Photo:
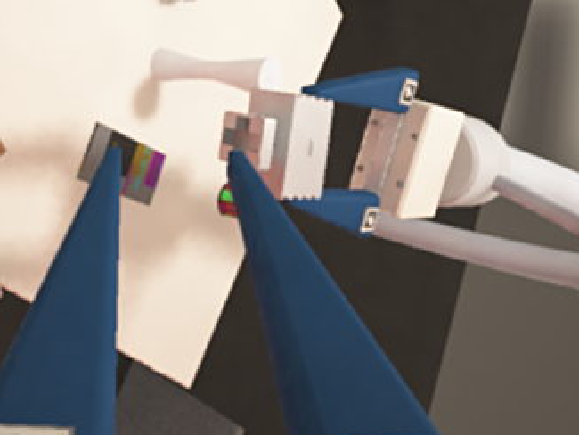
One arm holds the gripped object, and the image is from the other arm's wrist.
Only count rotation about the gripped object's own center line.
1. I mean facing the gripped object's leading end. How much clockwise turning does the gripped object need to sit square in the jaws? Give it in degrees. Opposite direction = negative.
9.1
